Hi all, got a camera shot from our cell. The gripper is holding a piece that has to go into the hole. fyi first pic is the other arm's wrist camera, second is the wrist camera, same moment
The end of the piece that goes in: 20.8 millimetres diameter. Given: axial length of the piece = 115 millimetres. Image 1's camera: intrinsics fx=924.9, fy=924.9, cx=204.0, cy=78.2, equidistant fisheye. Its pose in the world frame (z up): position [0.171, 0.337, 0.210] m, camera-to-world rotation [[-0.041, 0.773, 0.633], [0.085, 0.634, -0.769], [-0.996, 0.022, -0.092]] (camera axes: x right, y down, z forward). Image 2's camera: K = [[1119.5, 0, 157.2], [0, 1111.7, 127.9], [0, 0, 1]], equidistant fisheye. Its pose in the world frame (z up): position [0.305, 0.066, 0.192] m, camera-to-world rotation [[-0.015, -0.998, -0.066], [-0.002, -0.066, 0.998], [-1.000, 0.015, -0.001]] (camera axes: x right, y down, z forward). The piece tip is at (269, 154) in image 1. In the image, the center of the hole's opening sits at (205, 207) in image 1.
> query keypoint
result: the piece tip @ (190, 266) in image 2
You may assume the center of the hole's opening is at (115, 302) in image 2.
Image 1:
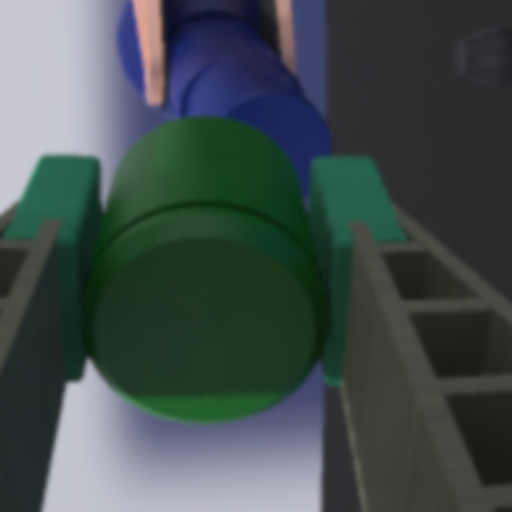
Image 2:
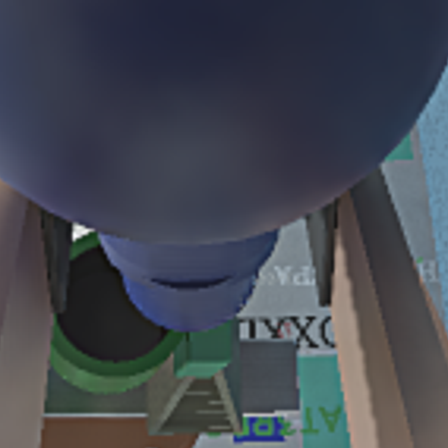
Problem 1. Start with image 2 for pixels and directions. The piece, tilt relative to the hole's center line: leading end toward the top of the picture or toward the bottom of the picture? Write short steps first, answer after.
Leading end at (190, 266)
50 mm back along its center line: (187, 153)
If it were straight, that would be at (246, 173)
The difference has a component of 19.9 px toward the top of the picture
At about 8.67 px/mm, that's 19.9 / 8.67 = 2.3 mm
Its tail end leans asin(2.3 / 50) = 3° that way, so its leading end points toward the bottom of the picture
=> Down
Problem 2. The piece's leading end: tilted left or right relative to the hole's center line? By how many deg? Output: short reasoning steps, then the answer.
Leading end at (190, 266)
50 mm back along its center line: (187, 153)
If it were straight, that would be at (246, 173)
The difference has a component of 58.2 px left
At about 9.04 px/mm, that's 58.2 / 9.04 = 6.4 mm
Its tail end leans asin(6.4 / 50) = 7° that way, so its leading end points right
=> 7 deg right
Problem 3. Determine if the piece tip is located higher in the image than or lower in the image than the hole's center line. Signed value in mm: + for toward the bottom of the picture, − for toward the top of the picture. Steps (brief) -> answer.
Leading end at (190, 266), hole at (115, 302)
Gap along the axis ≈ 23.4 mm
Pushed straight in, it lands at (174, 294)
Its miss has a component of 8.9 px toward the top of the picture
Scale that way ≈ 5.68 px/mm
Offset = 8.9 / 5.68 = 1.6 mm
=> -1.6
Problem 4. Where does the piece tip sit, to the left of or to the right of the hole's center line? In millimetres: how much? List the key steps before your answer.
Leading end at (190, 266), hole at (115, 302)
Gap along the axis ≈ 23.4 mm
Pushed straight in, it lands at (174, 294)
Its miss has a component of 59.0 px right
Scale that way ≈ 5.81 px/mm
Offset = 59.0 / 5.81 = 10.2 mm
=> 10.2 mm right
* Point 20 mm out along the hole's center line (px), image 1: (205, 153)
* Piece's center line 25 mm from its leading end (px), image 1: (243, 111)
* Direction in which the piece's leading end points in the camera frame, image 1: [0.12, 0.24, -0.96]
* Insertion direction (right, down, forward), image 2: [-0.09, 0.32, 0.94]
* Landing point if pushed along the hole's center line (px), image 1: (280, 217)
